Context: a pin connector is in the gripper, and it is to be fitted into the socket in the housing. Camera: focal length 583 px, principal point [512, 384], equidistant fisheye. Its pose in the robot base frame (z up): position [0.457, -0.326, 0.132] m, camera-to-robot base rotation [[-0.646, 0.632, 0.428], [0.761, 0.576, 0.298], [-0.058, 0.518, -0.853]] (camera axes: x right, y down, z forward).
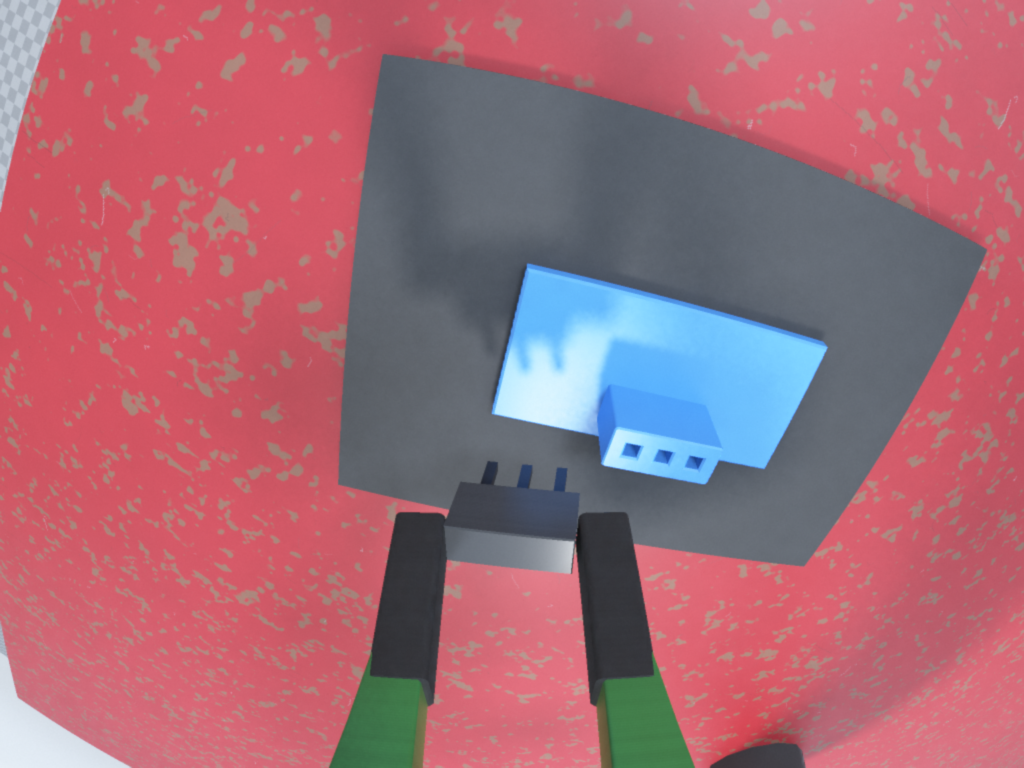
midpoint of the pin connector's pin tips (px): [527, 469]
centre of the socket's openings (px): [663, 458]
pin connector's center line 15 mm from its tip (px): [518, 508]
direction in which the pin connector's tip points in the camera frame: [0.15, -0.43, 0.89]
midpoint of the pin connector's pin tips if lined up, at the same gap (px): [664, 463]
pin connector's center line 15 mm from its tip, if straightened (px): [524, 514]
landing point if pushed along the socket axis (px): [527, 463]
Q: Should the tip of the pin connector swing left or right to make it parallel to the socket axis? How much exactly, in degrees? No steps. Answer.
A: 4° left
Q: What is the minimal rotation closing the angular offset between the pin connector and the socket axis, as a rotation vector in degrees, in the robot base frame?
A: [-7, 1, 0]
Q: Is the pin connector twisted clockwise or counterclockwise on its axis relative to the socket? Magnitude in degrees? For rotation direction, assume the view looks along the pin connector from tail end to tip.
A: 12° counterclockwise
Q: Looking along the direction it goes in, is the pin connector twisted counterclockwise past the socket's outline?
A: Yes.
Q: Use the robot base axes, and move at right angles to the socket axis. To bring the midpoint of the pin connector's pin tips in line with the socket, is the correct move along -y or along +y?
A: +y
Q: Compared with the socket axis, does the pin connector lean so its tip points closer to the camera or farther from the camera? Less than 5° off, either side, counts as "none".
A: farther
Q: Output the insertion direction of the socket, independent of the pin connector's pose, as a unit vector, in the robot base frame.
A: [0.00, 0.00, -1.00]
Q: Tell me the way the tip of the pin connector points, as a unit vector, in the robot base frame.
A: [0.01, 0.13, -0.99]
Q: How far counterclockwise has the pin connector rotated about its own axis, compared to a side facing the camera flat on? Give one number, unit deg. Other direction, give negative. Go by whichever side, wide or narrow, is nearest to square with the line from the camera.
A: +9
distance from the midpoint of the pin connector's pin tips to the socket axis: 31.8 mm
